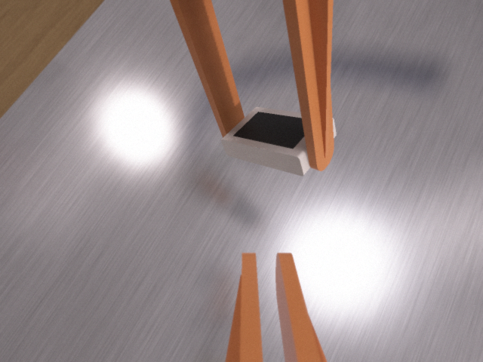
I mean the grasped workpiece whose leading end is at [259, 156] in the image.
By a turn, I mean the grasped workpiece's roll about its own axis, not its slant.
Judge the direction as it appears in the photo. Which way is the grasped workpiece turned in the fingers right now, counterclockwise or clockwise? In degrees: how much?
Counterclockwise, 5°
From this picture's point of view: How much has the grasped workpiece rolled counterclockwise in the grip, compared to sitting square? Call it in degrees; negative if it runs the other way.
5
